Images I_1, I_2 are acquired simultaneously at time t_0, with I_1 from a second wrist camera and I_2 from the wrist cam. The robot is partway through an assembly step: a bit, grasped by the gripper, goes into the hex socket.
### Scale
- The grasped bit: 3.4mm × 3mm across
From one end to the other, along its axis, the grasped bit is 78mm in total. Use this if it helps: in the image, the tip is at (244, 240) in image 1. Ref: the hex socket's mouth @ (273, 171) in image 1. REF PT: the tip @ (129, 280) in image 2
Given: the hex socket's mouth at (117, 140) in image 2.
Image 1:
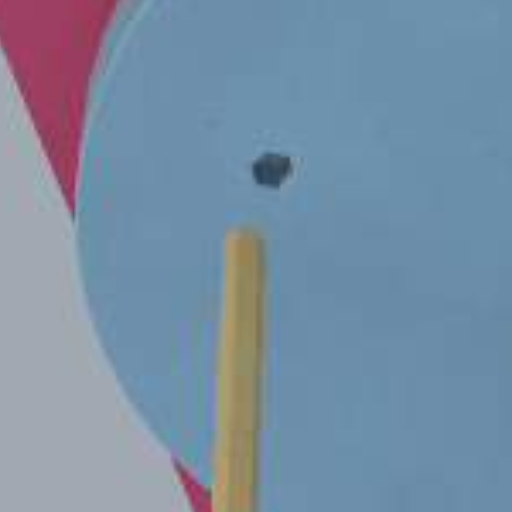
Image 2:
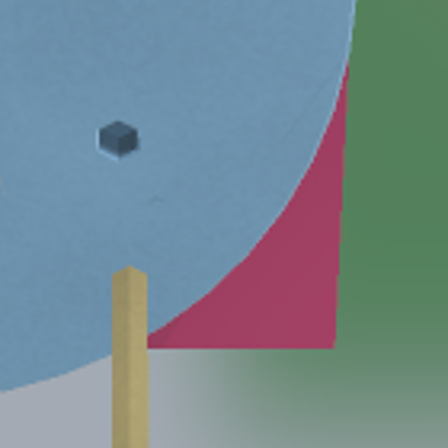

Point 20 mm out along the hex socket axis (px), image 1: (275, 297)
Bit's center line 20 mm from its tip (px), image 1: (239, 385)
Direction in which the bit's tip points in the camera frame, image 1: [0.02, -0.60, 0.80]
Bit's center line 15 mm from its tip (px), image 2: (130, 378)
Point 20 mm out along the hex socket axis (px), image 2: (112, 253)
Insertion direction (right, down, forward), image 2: [0.00, -0.60, 0.80]
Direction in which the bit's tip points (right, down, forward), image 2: [-0.02, -0.60, 0.80]
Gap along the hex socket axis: 17.3 mm
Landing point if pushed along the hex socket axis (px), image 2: (132, 182)
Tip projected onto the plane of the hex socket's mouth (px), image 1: (245, 134)
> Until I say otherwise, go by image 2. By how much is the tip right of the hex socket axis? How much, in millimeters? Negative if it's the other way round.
1.6
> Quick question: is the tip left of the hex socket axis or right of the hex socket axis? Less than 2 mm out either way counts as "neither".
neither
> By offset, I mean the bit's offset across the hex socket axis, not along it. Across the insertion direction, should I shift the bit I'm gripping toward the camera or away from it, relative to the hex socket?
I should shift it toward the camera.
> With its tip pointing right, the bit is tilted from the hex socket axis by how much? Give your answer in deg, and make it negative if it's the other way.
-1
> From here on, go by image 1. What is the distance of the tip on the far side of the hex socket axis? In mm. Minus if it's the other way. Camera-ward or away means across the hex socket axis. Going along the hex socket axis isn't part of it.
-3.9
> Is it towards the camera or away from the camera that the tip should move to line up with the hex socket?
Away
